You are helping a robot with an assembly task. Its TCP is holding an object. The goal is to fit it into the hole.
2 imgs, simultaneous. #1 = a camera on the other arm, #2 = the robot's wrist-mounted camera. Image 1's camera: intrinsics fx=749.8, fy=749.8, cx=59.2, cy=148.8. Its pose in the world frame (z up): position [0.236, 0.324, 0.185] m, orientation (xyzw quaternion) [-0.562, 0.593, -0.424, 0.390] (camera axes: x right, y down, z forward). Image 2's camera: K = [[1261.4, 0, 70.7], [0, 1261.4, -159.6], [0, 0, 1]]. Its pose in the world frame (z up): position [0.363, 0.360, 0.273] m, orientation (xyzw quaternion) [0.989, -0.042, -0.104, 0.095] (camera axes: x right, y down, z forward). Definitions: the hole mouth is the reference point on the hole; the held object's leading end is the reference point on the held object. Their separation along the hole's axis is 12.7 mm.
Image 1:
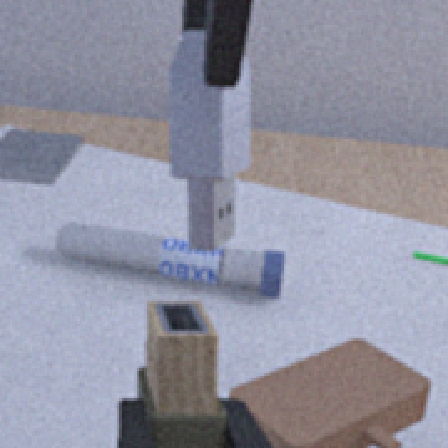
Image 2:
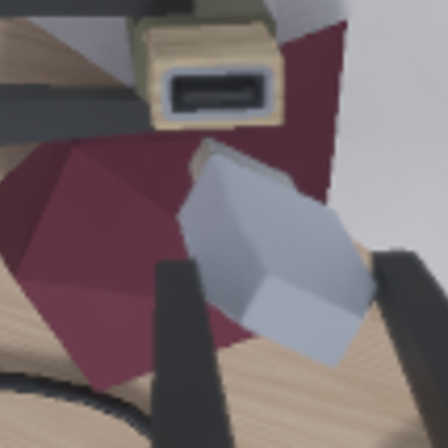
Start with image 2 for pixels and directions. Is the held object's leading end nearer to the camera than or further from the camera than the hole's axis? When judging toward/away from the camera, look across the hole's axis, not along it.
Further
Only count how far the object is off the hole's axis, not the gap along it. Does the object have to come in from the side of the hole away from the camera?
Yes
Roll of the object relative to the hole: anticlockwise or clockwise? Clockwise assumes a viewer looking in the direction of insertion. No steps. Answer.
Clockwise
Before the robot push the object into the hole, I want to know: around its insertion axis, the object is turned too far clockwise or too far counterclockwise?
Too far clockwise
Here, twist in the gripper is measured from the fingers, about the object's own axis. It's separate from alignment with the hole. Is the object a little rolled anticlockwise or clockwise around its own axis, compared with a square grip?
Clockwise
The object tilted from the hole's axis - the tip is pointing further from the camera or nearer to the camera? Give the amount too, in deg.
Further, 1 degree
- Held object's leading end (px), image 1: [212, 243]
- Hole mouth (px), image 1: [180, 317]
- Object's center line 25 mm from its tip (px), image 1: [210, 95]
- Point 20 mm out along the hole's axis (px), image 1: [183, 201]
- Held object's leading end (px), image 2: [239, 171]
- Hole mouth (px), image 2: [217, 92]
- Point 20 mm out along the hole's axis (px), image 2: [239, 157]
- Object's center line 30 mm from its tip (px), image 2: [290, 293]
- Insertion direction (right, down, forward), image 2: [-0.01, -0.18, 0.98]
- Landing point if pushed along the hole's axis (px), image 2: [225, 129]
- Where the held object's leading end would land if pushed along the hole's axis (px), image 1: [210, 315]
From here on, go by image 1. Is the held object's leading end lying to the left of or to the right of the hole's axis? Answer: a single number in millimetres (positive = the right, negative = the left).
5.0
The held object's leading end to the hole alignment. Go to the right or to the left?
Left
